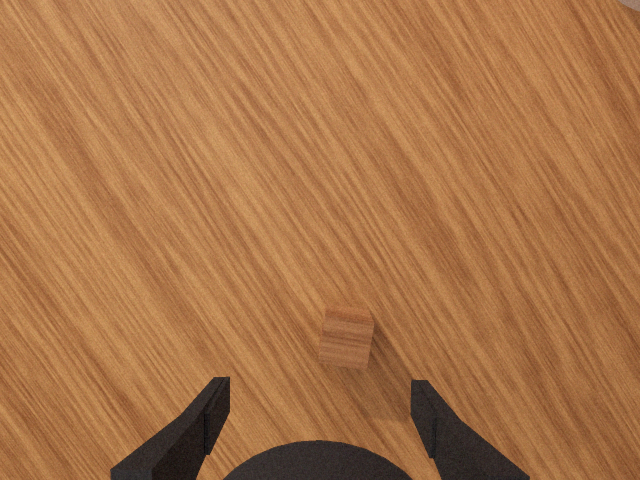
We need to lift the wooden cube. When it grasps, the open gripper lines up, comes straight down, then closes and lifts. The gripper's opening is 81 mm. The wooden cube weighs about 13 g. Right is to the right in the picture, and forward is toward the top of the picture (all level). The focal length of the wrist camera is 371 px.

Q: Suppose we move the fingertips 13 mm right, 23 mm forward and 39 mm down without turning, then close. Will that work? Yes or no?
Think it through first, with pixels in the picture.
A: Open fingertips: [271, 320] and [419, 322]
Their height above the table: 33 mm
Way in: clear.
Between the pads: nothing. They close 6 mm short of it.
Answer: No

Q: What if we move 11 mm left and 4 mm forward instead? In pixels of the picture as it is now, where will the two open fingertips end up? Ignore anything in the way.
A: [204, 384] and [385, 387]

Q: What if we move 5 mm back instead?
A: [230, 404] and [410, 407]
